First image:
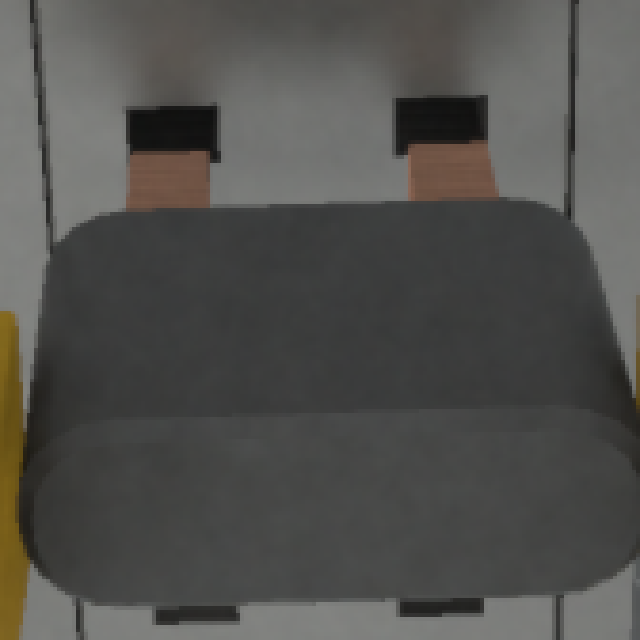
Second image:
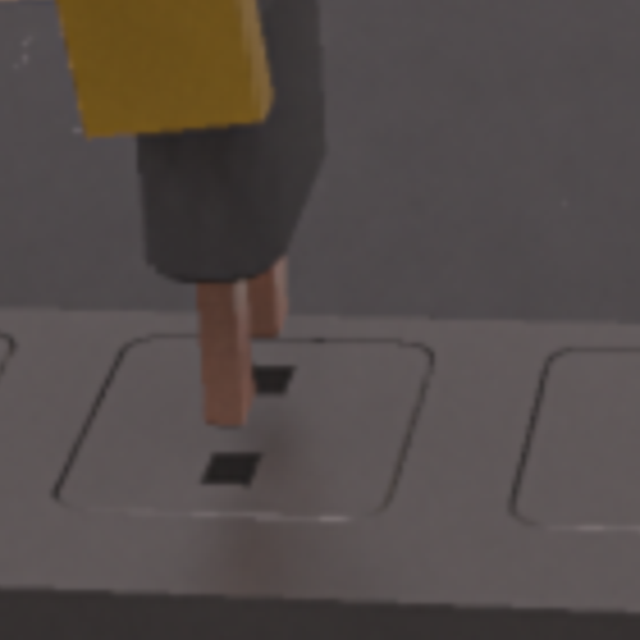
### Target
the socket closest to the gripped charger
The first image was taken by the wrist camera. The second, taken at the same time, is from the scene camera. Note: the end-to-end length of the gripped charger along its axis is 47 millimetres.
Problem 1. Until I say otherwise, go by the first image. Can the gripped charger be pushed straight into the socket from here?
Yes. It's lined up and straight, so push it straight in.
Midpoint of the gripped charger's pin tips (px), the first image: (307, 167)
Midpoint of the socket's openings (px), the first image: (306, 130)
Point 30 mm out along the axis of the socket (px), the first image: (323, 320)
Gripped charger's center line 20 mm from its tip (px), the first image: (318, 295)
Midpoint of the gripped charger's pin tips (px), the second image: (247, 370)
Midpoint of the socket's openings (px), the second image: (249, 423)
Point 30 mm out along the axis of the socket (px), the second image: (234, 161)
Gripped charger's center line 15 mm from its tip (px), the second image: (239, 239)
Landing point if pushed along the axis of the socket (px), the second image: (250, 423)
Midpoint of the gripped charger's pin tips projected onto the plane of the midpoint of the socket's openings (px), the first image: (304, 132)
